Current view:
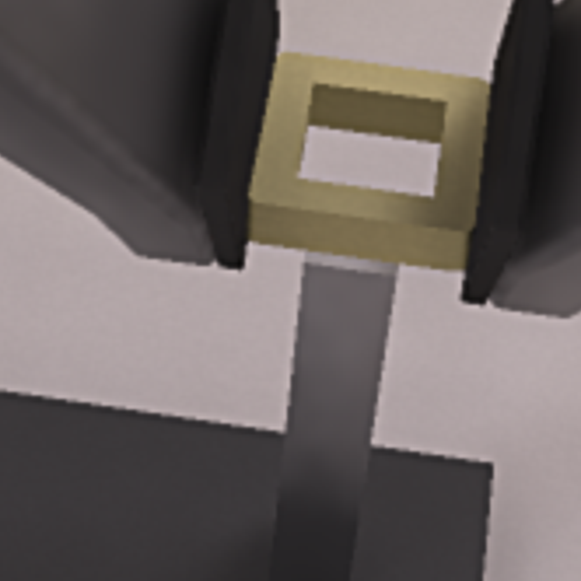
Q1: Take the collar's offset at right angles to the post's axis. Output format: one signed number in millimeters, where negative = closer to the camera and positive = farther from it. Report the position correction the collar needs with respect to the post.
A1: 2

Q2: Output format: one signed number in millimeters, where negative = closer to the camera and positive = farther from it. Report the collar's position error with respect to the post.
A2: -2

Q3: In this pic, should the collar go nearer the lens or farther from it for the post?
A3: Farther
